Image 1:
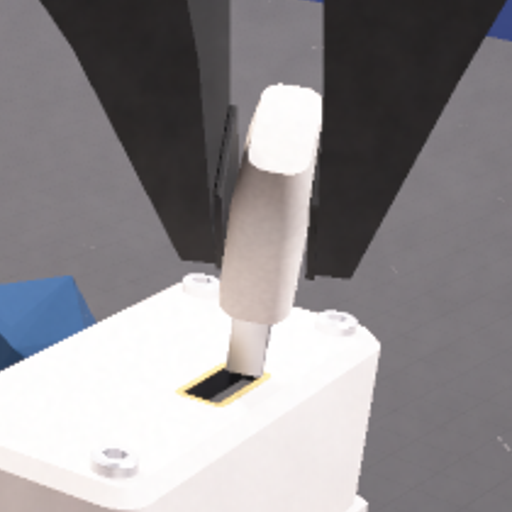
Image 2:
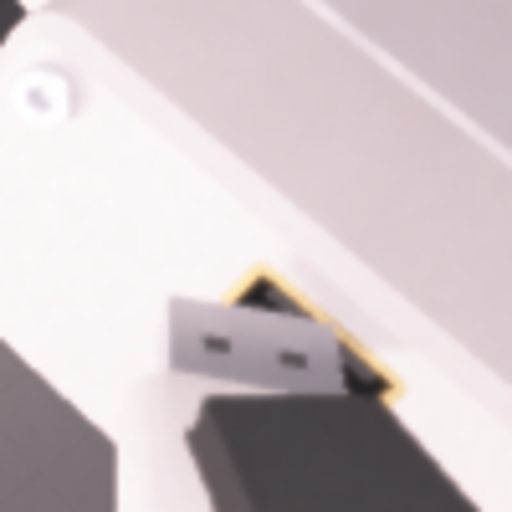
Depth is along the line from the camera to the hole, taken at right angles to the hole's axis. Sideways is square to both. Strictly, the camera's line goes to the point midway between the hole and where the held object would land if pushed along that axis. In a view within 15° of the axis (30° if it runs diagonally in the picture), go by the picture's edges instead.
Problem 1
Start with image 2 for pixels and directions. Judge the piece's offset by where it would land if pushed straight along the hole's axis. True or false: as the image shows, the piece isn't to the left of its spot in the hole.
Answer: False
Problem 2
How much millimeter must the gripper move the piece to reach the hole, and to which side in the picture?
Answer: 4.2 mm to the right
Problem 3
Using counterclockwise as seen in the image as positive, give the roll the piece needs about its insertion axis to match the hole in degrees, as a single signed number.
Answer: -21
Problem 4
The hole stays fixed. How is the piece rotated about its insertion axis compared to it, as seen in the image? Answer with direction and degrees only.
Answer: counterclockwise 21 degrees
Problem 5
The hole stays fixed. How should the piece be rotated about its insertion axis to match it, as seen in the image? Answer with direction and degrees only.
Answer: clockwise 21 degrees
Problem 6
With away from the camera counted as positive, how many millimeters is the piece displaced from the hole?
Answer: -0.9 mm
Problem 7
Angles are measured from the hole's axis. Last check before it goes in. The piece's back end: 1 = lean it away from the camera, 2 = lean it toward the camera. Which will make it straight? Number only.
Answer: 1
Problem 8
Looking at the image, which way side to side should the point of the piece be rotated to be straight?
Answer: Right
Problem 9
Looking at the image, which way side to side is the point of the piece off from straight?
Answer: Left
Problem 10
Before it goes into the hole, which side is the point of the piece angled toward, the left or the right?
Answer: It's angled toward the left.
